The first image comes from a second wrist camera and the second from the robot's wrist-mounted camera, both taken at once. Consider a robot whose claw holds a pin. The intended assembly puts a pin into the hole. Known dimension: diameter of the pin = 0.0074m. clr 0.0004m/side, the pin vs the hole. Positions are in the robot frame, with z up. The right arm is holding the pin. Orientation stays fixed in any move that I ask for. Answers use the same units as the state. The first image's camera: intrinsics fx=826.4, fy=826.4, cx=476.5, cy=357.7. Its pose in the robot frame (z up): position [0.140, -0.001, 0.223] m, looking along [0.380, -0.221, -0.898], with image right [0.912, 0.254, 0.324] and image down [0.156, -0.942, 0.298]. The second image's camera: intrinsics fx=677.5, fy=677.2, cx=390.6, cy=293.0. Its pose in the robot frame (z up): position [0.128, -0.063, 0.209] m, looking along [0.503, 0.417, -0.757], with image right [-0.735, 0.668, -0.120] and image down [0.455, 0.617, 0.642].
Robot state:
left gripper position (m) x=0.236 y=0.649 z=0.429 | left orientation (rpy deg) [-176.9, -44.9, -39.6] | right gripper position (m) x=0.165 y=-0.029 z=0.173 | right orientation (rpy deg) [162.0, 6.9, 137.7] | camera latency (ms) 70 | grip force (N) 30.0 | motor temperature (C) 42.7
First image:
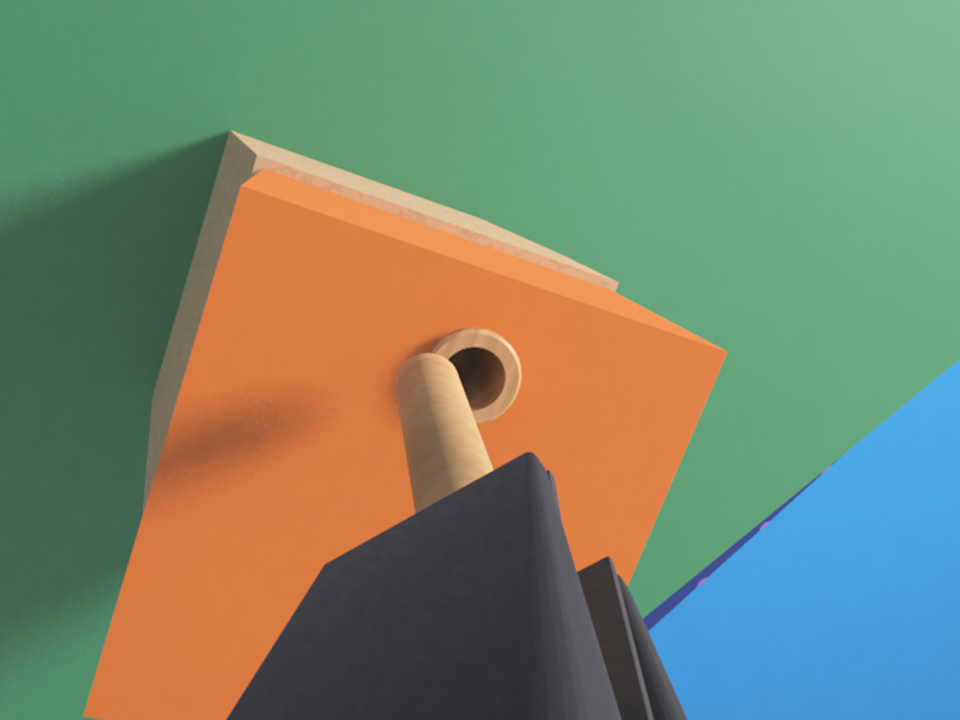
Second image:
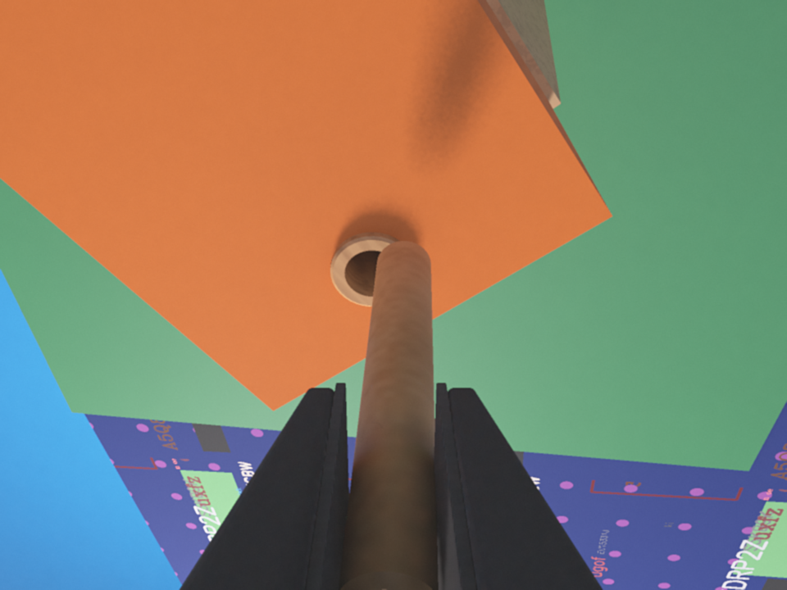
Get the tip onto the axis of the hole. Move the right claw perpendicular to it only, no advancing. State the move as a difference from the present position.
x=0.006 y=0.000 z=0.001
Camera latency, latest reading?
70 ms
